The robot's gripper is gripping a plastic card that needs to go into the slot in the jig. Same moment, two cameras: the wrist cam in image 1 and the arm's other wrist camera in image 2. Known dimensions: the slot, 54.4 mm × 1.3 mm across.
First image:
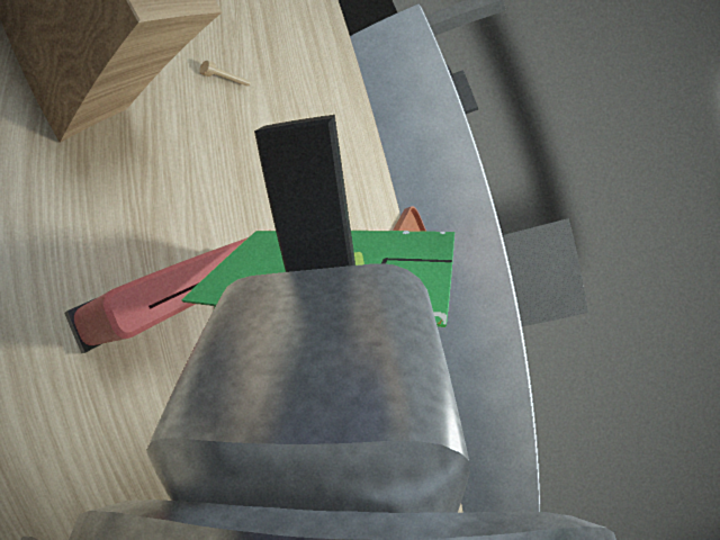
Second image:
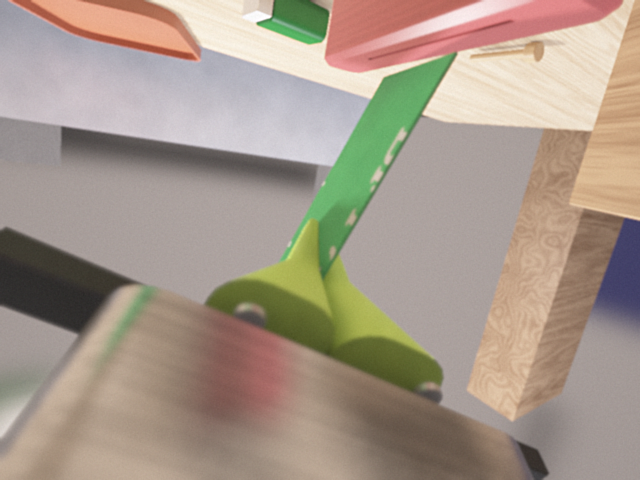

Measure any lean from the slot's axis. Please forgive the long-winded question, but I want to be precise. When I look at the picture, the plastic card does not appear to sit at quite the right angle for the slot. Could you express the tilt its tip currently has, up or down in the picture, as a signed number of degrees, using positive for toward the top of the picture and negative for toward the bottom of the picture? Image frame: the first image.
+18°
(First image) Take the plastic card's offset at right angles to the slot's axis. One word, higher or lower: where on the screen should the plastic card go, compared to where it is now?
lower
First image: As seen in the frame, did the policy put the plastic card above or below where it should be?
Above
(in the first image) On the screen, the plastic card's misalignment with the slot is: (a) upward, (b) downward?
(a) upward
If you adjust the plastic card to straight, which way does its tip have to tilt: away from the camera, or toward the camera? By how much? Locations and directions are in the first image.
Away from the camera, 9 degrees
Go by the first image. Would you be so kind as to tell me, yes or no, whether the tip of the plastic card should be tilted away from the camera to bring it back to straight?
Yes
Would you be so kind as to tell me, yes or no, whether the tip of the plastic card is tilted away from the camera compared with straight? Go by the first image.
No
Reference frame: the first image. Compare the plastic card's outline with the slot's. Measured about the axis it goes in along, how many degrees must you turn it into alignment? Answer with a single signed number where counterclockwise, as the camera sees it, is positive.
-14 degrees
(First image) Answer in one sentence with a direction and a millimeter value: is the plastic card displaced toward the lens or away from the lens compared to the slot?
It is displaced 9.2 mm away from the lens.
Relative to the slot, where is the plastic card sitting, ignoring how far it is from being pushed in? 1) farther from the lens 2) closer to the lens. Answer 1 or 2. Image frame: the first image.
1
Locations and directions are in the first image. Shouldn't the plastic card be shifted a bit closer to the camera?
Yes
